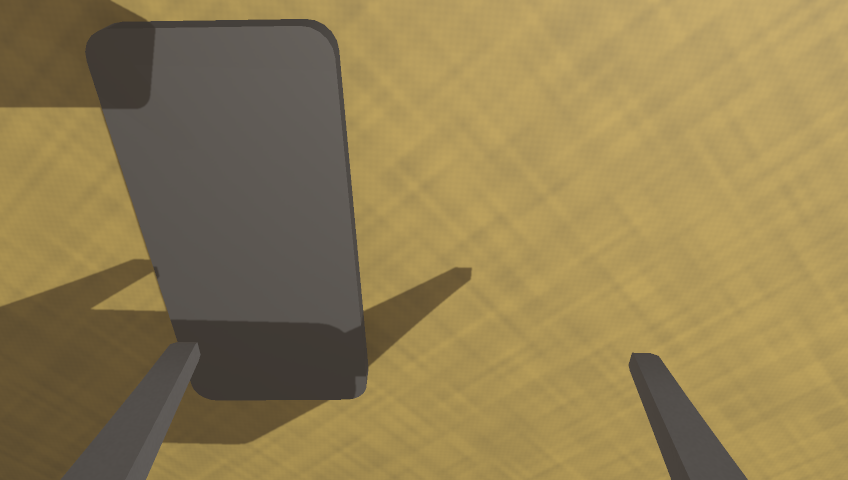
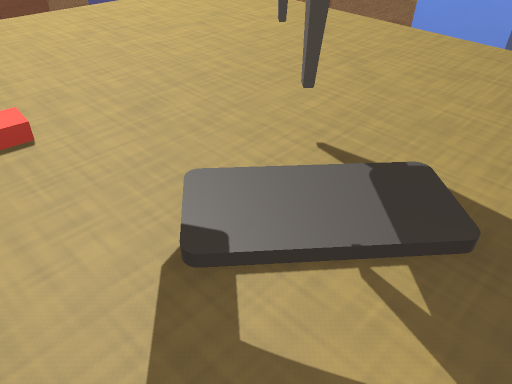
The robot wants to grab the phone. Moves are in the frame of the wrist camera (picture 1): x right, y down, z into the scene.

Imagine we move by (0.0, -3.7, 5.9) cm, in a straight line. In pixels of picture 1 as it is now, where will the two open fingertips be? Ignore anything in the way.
(266, 207) and (571, 216)

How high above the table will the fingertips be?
0.3 cm

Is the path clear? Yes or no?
No

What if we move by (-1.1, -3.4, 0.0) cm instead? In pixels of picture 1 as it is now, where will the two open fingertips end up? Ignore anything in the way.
(154, 206) and (585, 217)

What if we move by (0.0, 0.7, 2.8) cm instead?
(236, 354) and (596, 363)

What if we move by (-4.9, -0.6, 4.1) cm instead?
(93, 304) and (429, 312)
